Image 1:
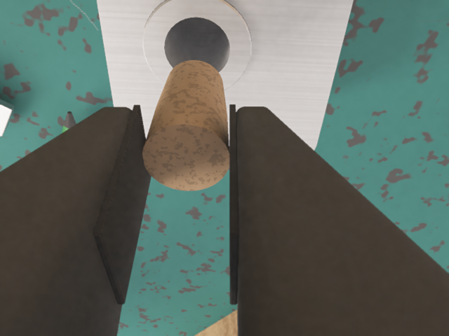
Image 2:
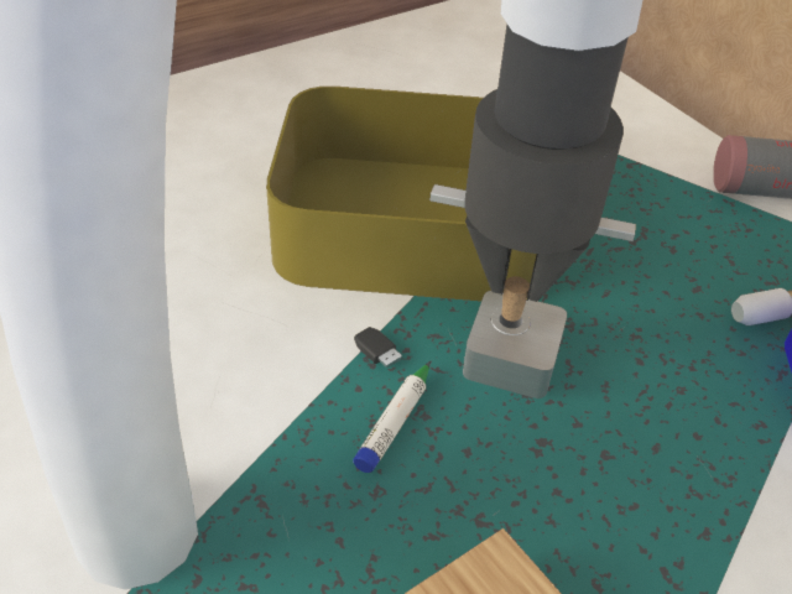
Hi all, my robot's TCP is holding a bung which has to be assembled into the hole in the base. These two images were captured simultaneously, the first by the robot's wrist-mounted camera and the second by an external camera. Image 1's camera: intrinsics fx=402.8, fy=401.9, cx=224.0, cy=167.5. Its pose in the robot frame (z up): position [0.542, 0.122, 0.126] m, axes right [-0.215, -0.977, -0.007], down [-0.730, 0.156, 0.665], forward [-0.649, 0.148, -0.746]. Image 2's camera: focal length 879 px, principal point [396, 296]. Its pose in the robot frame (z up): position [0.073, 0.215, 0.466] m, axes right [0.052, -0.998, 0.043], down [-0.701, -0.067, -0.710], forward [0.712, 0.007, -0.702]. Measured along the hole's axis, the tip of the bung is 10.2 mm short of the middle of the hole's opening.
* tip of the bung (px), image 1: [195, 86]
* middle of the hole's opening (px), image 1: [197, 49]
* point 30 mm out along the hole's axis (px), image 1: [188, 118]
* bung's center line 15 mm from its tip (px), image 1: [190, 122]
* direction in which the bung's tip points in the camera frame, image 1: [0.01, -0.67, 0.75]
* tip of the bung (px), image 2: [511, 313]
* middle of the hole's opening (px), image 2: [510, 319]
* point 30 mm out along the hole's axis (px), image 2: [516, 288]
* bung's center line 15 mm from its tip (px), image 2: [514, 298]
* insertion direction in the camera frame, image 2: [-0.04, 0.71, 0.70]
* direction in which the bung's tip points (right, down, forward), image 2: [-0.04, 0.71, 0.70]
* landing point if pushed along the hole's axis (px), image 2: [509, 324]
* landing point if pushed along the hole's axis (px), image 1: [197, 65]

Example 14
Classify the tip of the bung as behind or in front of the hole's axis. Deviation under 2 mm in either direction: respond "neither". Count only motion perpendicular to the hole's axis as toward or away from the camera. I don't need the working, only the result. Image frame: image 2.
in front

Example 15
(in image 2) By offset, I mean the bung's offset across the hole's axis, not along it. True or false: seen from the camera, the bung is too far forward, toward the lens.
True
